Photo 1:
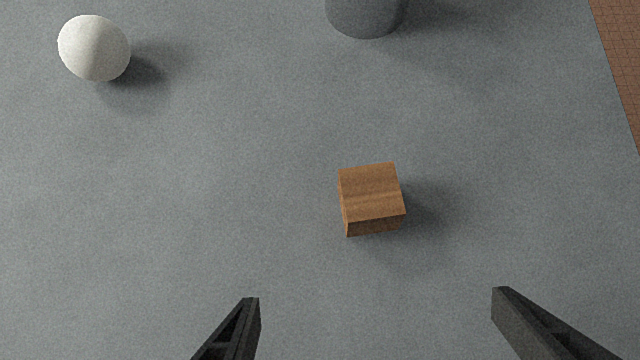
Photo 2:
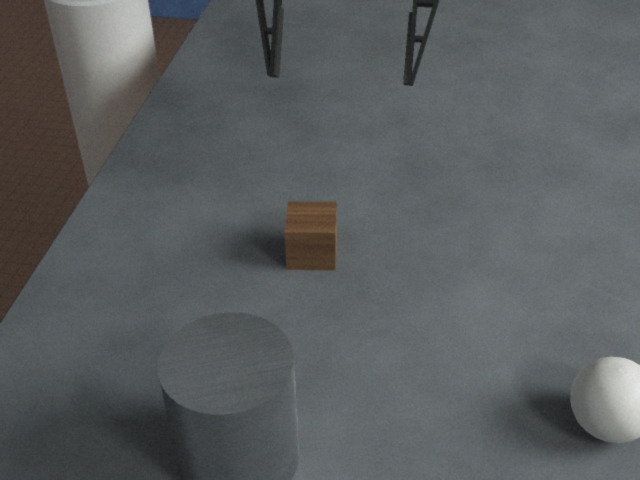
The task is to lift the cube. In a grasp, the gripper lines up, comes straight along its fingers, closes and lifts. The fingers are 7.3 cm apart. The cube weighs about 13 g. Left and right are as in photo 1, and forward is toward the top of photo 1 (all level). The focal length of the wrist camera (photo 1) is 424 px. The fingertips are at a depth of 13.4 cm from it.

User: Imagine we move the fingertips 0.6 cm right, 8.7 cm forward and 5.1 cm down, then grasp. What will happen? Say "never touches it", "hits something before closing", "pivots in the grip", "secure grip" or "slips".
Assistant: never touches it

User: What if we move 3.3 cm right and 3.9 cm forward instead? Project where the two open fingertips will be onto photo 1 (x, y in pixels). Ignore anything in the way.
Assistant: (361, 195) and (569, 185)

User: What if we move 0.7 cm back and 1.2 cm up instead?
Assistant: (252, 335) and (509, 324)

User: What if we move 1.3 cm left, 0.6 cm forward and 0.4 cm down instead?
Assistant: (224, 293) and (444, 283)

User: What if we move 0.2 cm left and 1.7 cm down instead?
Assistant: (261, 317) and (467, 308)

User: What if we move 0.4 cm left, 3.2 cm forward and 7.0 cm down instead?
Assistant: (276, 258) and (423, 251)

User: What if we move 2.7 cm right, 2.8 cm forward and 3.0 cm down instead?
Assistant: (342, 247) and (521, 239)
